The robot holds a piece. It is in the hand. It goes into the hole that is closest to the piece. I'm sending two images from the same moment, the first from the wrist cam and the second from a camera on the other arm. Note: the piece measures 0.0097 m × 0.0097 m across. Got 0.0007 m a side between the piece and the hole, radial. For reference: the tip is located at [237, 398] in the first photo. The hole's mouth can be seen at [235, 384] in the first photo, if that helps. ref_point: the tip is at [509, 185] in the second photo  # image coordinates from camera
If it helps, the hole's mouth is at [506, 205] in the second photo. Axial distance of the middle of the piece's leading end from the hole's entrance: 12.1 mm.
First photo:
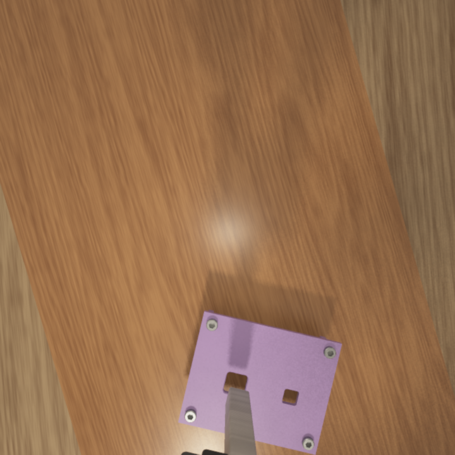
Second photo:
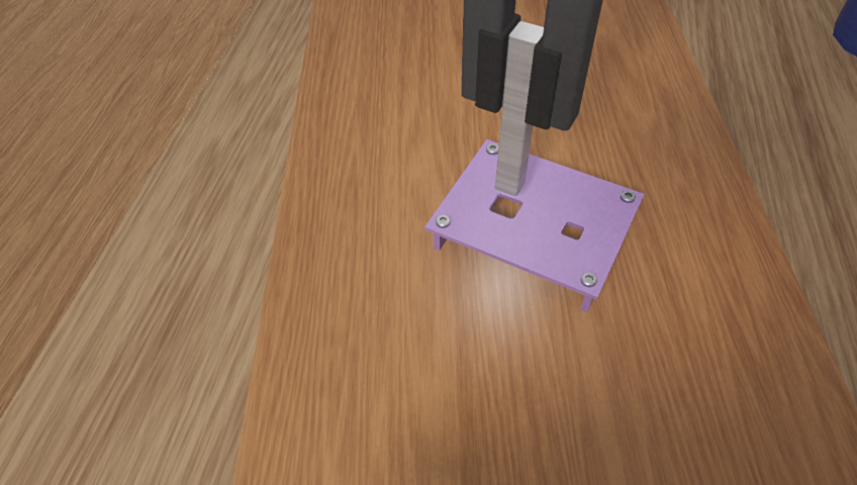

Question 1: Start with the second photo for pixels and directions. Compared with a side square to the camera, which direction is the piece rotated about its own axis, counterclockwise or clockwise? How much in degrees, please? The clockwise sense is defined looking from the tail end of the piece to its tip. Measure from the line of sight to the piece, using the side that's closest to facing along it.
clockwise, 19 deg
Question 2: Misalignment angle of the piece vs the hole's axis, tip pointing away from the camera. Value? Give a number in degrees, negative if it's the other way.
0
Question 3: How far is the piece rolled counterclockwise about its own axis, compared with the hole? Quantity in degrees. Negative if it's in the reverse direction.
0
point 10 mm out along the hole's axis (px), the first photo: [236, 396]
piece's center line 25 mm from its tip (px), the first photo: [239, 439]
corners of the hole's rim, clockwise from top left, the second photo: [499, 192], [523, 201], [513, 219], [488, 209]
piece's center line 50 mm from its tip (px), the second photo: [522, 83]
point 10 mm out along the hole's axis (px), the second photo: [508, 189]
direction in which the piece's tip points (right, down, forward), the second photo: [0.02, 0.63, 0.78]
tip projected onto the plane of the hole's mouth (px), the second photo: [507, 205]
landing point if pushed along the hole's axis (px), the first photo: [236, 384]
